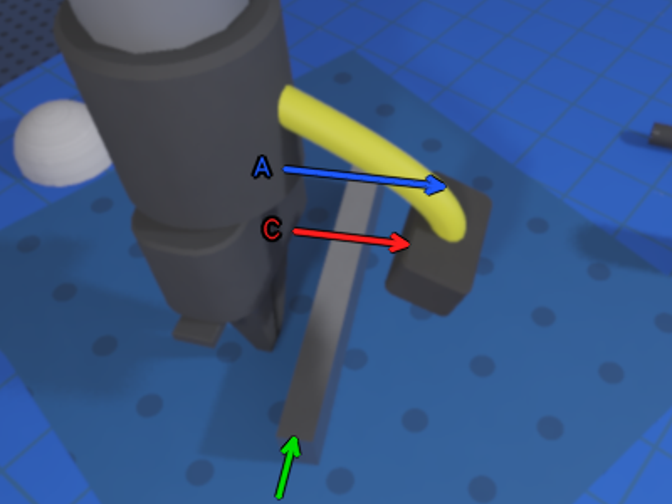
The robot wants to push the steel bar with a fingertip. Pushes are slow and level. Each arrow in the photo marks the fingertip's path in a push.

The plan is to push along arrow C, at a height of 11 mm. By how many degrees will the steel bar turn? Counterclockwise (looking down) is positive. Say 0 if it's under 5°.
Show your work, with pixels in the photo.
The push goes from [295, 231] to [406, 244].
In the photo, it goes mostly right.
The center of mass is at [339, 293].
The push's line passes above the center of mass.
Pushing right, above the center of mass, turns it clockwise.
Answer: -27
